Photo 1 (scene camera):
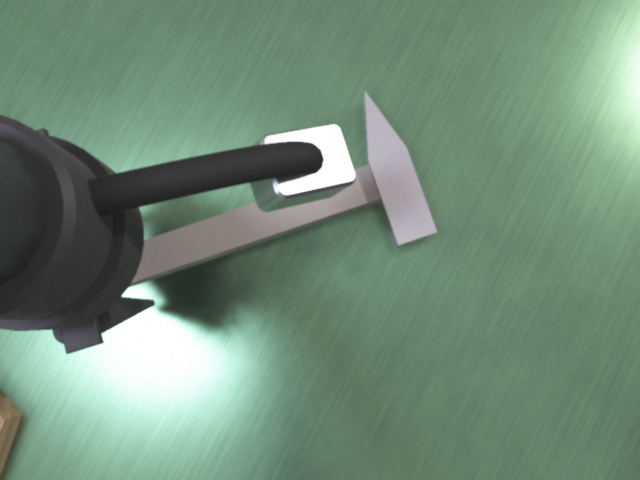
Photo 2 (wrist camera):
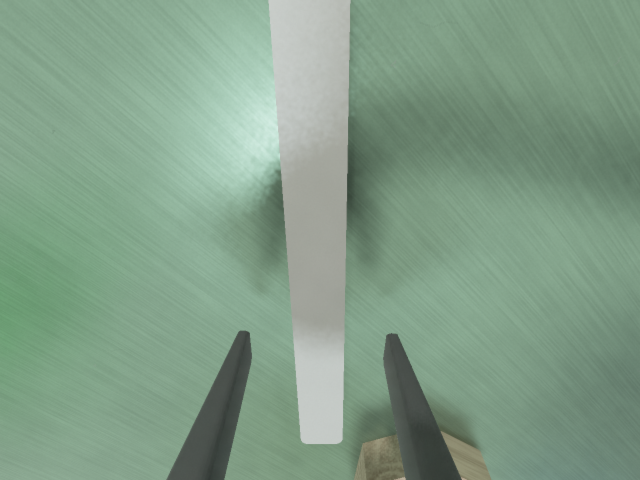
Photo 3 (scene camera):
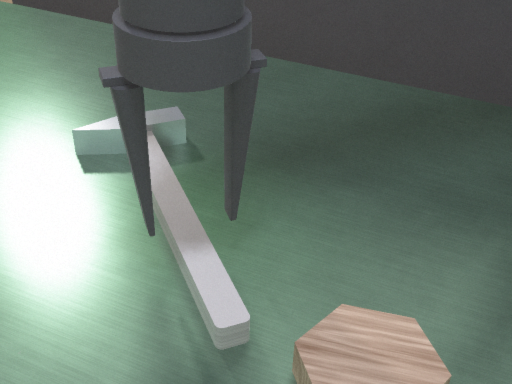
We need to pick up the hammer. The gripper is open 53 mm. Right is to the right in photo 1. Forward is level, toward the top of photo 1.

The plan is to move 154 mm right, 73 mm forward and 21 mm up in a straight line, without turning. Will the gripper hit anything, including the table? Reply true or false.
false
